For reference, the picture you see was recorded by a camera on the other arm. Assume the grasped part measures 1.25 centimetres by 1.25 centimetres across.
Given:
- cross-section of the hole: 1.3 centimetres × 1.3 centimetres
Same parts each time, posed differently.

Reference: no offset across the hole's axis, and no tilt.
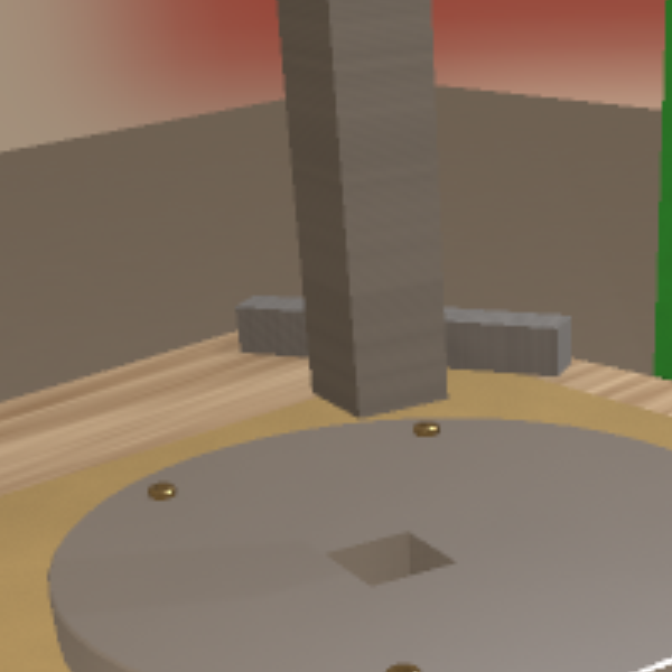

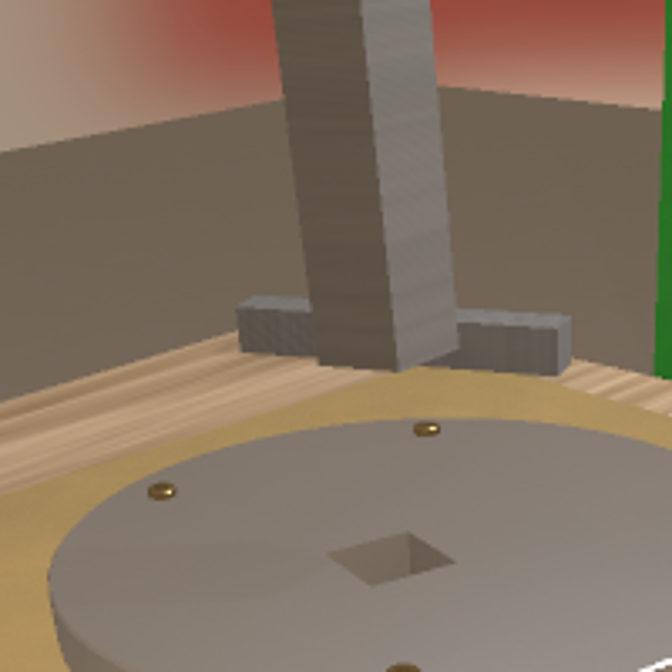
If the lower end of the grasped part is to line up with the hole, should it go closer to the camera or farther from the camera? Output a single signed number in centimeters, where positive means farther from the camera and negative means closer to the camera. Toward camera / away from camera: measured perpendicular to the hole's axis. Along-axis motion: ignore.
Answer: -0.02

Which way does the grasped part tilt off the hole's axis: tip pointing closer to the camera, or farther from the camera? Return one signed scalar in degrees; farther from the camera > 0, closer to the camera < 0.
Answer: -4

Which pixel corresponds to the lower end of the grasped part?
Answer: (388, 357)

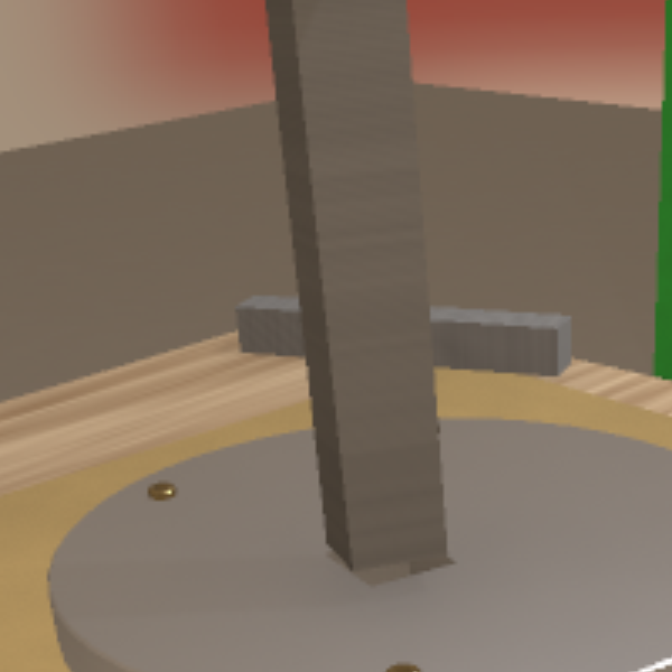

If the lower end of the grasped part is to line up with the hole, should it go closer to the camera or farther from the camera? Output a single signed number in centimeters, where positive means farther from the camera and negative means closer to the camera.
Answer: +0.61

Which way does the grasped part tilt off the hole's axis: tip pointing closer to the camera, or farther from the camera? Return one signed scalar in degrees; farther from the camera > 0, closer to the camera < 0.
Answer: -5

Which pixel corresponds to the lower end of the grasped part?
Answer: (386, 549)
